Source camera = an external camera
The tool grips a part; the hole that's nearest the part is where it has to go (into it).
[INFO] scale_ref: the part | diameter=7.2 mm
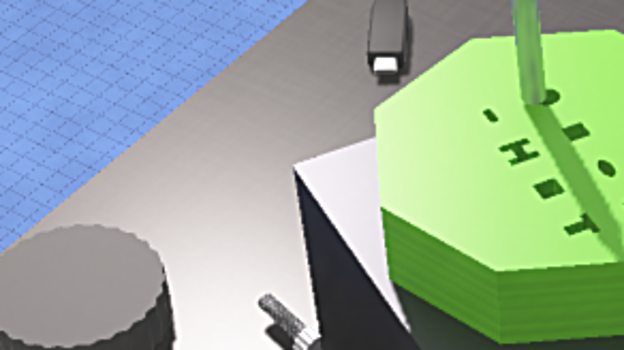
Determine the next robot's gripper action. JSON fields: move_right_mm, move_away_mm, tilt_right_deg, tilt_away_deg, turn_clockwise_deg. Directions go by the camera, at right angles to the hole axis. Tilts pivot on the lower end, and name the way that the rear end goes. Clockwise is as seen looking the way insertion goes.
{"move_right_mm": 3.6, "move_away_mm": 2.1, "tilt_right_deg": 2, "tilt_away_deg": 0, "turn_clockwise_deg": 0}
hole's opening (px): [546, 96]
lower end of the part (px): [533, 98]
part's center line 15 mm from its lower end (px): [529, 54]
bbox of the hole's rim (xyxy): [533, 88, 560, 105]
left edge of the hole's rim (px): [533, 97]
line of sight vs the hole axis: 52°
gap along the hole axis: 1 mm
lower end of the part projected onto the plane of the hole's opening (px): [534, 101]
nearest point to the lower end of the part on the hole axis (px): [546, 93]
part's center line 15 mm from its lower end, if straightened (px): [531, 54]
